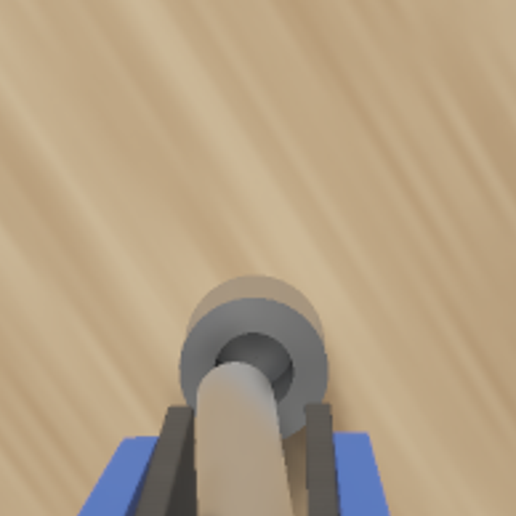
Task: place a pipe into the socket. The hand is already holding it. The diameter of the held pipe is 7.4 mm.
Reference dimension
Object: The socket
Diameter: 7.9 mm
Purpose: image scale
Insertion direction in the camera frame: [-0.01, -0.36, 0.93]
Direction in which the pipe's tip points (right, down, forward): [-0.05, -0.37, 0.93]
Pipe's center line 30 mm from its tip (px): (243, 501)

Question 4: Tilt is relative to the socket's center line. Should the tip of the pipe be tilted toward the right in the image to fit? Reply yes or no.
yes

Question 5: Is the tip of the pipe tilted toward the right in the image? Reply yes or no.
no
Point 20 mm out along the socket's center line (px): (251, 423)
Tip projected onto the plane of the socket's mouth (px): (237, 381)
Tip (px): (235, 400)

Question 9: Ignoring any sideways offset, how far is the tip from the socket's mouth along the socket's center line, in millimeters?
Hard to tell when looking along the axis: probably 3 to 20 mm. A look from the side would settle it.
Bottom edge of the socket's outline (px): (254, 411)

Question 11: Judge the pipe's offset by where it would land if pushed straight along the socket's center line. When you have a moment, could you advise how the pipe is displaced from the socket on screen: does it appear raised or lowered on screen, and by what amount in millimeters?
Lowered, 0.9 mm

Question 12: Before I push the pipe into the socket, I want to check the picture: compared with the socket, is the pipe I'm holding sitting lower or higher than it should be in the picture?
lower

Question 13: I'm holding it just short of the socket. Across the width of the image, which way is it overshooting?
To the left.

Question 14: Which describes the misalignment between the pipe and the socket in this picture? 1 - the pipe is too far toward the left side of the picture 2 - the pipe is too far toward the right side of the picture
1
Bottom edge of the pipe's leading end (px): (235, 437)

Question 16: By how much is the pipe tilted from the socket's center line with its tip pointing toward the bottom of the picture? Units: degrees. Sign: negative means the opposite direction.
-1

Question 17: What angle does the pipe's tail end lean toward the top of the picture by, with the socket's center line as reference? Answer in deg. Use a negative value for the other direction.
-1
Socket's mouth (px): (253, 372)
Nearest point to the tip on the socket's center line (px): (252, 390)
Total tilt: 3°
